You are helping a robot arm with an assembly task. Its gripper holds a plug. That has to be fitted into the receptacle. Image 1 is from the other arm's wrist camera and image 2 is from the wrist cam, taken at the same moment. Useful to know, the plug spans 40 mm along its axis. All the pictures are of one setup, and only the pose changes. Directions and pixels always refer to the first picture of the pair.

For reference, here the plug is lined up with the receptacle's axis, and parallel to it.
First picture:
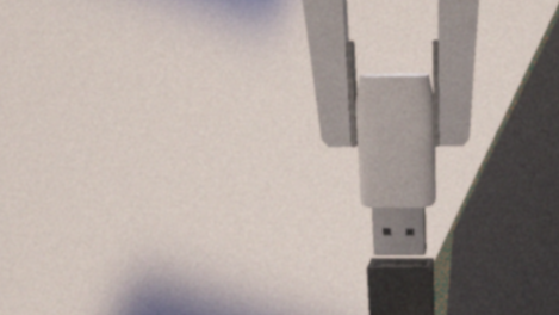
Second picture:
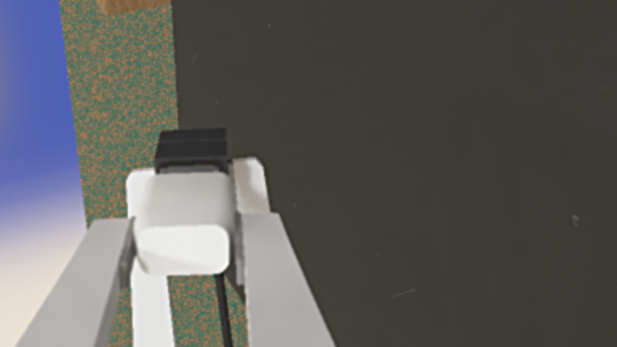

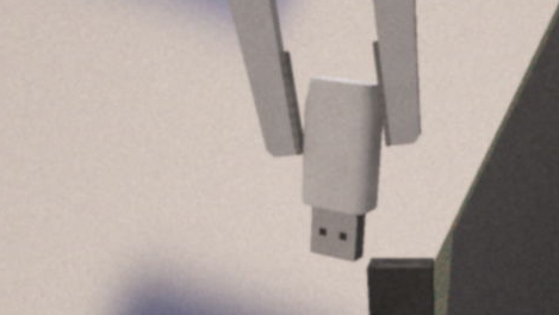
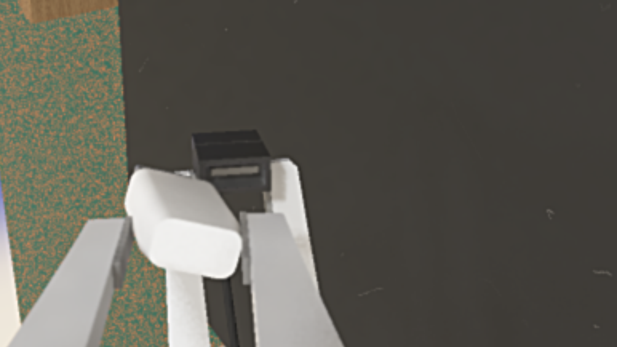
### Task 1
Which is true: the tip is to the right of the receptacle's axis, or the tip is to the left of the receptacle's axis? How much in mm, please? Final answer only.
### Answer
Left, 15.0 mm
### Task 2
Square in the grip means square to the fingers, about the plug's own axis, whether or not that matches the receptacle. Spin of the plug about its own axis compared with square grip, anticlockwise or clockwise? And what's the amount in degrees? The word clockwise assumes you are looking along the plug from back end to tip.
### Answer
Clockwise, 18°
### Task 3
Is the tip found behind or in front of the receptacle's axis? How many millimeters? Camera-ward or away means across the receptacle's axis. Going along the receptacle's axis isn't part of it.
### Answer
Behind, 3.1 mm
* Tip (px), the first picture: (336, 254)

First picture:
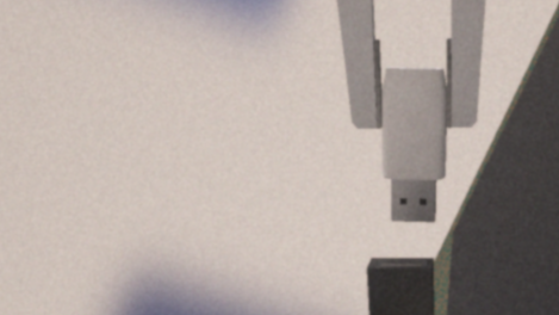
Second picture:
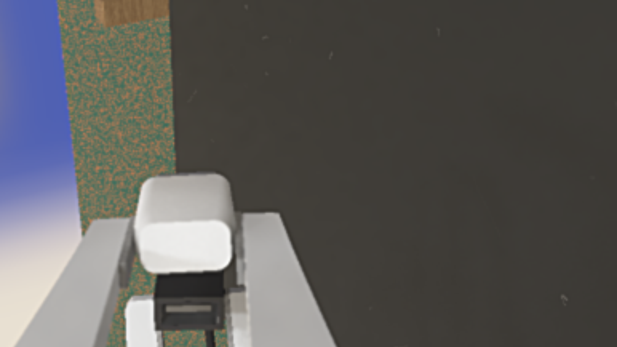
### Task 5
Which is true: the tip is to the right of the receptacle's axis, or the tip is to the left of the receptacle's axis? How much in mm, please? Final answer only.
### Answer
Right, 3.6 mm
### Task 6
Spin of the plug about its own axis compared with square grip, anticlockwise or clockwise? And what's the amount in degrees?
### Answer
0°
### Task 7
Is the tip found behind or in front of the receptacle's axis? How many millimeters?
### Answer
Behind, 29.6 mm
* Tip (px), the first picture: (413, 220)

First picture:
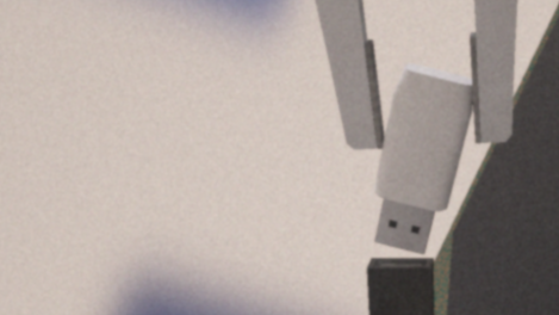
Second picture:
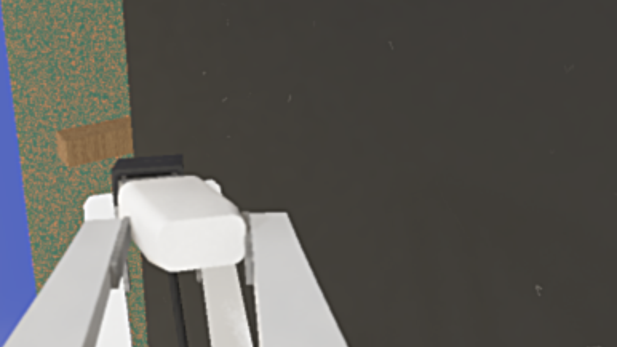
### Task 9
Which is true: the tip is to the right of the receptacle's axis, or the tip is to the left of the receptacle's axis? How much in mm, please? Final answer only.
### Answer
Right, 0.1 mm
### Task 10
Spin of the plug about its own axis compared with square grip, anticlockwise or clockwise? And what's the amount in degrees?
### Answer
Clockwise, 1°
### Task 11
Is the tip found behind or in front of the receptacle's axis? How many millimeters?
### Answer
0.0 mm
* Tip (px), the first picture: (400, 245)
